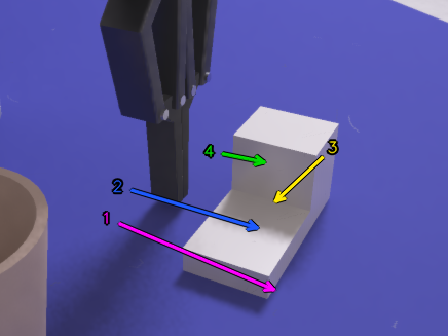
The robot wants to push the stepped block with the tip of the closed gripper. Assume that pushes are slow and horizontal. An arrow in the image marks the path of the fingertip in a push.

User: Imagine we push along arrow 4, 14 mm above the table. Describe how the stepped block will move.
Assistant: It slides, and turns clockwise by about 15° (seen from above).
